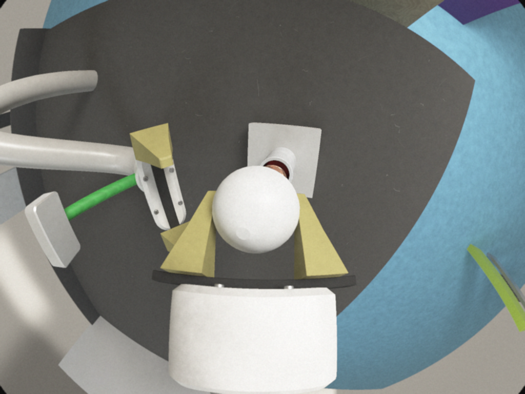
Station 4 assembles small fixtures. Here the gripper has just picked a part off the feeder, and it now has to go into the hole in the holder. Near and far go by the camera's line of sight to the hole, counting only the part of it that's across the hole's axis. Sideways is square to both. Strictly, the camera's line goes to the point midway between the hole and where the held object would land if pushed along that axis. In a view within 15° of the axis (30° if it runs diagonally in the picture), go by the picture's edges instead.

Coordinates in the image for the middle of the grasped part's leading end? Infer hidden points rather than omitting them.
[272, 178]
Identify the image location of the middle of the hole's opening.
[274, 174]
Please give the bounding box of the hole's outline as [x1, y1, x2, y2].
[260, 160, 289, 188]
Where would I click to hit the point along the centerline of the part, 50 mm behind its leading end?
[258, 204]
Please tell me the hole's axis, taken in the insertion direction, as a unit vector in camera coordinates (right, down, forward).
[0.21, -0.40, 0.89]
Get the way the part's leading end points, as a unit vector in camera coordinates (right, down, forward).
[0.22, -0.40, 0.89]
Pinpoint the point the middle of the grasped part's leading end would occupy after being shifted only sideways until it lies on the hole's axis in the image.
[272, 179]
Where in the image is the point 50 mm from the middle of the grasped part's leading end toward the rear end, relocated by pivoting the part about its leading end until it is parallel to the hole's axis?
[258, 204]
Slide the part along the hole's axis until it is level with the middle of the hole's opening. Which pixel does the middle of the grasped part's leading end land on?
[274, 173]
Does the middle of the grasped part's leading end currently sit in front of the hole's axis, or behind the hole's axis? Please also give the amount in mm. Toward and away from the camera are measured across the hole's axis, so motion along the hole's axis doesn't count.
In front, 0.5 mm
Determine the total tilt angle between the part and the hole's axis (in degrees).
0.2°
